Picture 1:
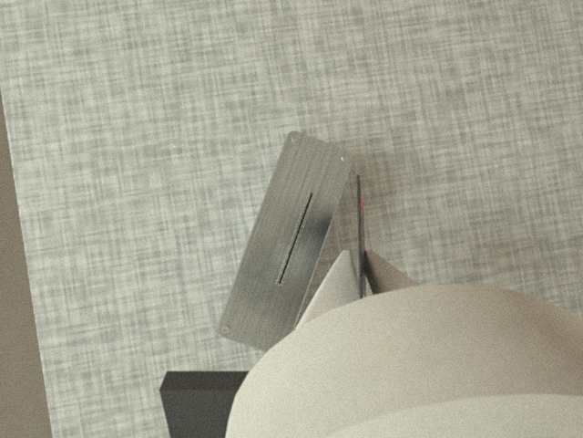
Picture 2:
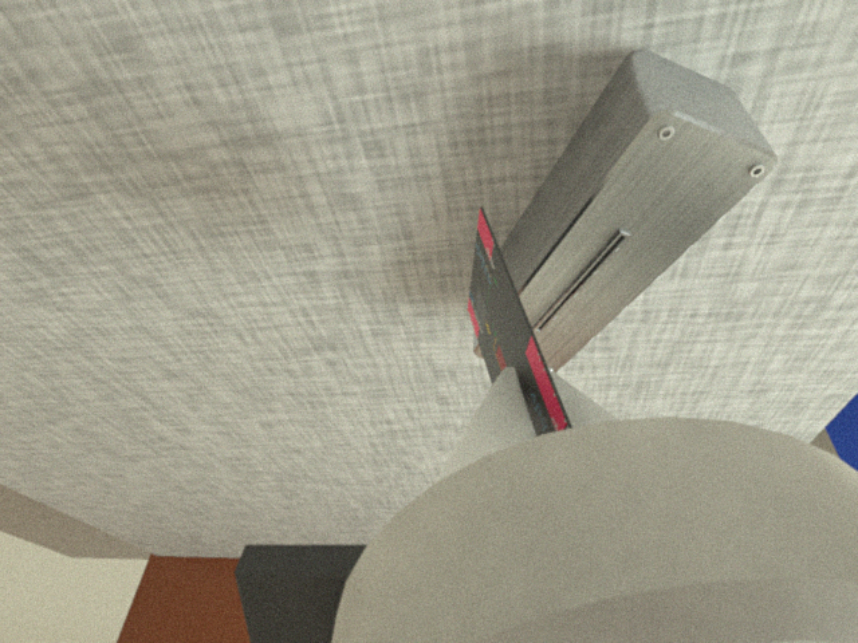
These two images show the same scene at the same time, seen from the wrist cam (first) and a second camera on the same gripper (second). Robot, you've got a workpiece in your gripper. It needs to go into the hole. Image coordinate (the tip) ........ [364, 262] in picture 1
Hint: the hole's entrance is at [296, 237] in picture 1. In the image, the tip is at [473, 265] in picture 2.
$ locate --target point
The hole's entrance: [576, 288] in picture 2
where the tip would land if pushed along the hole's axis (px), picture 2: [473, 256]
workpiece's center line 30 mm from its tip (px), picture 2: [500, 338]
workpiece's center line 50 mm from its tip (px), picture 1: [362, 260]
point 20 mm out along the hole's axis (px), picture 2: [583, 332]

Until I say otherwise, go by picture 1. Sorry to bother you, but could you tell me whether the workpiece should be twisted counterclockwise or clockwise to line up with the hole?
Clockwise
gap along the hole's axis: 4.0 mm

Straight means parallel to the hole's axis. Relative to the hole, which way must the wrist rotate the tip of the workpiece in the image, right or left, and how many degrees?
Left, 17 degrees

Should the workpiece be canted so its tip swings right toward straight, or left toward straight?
Left

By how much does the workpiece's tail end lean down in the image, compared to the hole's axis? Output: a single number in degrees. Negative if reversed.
-6
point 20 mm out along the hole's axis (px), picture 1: [299, 238]
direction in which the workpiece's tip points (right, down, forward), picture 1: [0.23, 0.14, 0.96]

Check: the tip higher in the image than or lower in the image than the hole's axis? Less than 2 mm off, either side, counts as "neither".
lower

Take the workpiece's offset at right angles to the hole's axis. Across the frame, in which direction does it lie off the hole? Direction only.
right

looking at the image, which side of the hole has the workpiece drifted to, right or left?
right
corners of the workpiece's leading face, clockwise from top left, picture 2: [479, 210], [482, 209], [469, 307], [467, 307]
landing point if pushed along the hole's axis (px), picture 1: [362, 261]

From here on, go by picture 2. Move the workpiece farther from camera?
Yes

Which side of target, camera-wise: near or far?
Near.
